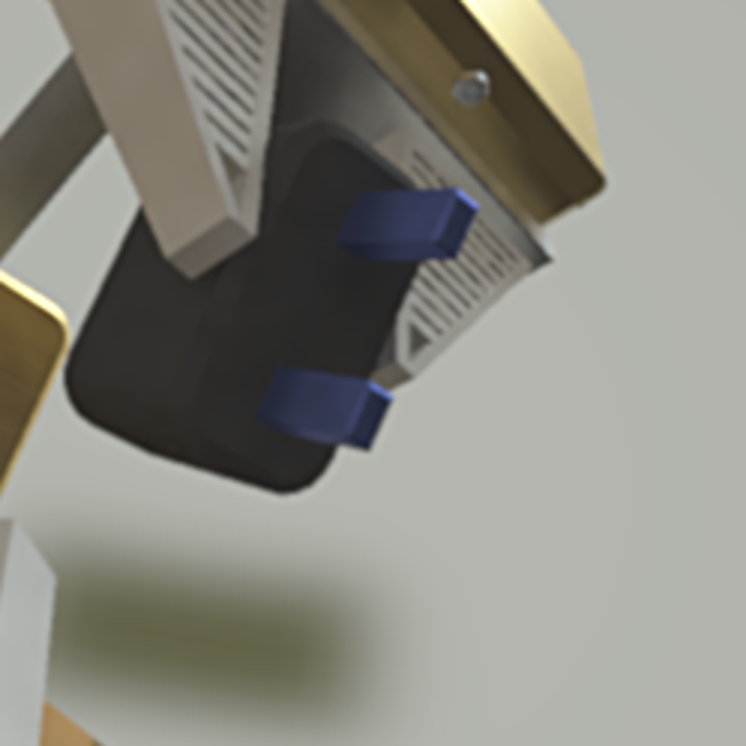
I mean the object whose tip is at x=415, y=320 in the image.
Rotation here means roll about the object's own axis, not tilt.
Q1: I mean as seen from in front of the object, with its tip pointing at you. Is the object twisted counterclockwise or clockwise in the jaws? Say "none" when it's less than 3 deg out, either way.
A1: counterclockwise
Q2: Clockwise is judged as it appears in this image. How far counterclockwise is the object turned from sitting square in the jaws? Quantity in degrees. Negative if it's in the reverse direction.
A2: 5
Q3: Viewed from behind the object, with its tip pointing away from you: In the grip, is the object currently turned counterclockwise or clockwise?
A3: clockwise
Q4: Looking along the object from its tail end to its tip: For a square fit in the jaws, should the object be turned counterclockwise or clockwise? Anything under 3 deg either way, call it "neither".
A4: counterclockwise
